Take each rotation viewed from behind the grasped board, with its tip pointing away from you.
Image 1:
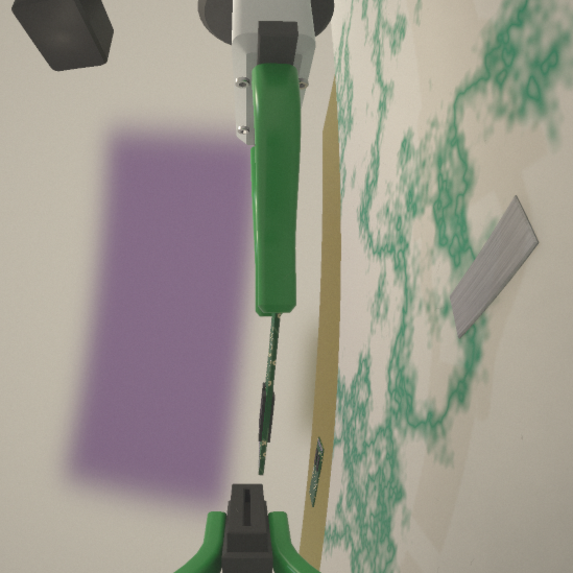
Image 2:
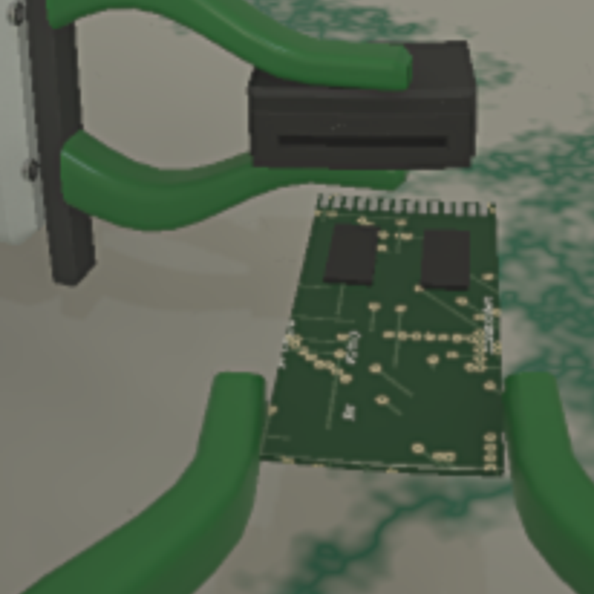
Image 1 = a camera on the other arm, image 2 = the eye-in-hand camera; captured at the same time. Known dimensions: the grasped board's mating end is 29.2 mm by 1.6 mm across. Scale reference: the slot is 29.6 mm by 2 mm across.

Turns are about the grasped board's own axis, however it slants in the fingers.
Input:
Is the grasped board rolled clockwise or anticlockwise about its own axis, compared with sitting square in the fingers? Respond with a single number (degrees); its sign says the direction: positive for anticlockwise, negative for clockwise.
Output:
-2
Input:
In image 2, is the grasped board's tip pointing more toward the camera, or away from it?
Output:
away
